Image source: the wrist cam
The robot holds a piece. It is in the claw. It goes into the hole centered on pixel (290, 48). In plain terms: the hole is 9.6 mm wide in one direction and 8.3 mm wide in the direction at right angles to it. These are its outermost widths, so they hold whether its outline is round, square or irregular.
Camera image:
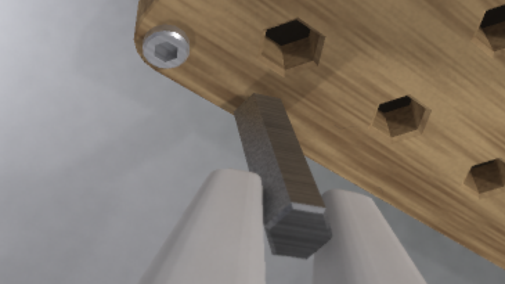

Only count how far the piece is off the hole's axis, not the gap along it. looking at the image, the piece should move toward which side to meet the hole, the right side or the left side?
the right side
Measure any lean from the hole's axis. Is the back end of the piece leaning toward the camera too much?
Yes
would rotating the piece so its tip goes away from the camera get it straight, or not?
no
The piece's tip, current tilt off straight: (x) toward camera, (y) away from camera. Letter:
y
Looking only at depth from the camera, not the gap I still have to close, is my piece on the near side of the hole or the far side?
It's on the far side.
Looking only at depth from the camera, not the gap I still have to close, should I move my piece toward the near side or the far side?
Toward the near side.
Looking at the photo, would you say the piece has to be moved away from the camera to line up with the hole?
No
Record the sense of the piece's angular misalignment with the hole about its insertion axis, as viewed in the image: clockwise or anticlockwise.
anticlockwise
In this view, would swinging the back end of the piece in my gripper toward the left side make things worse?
No
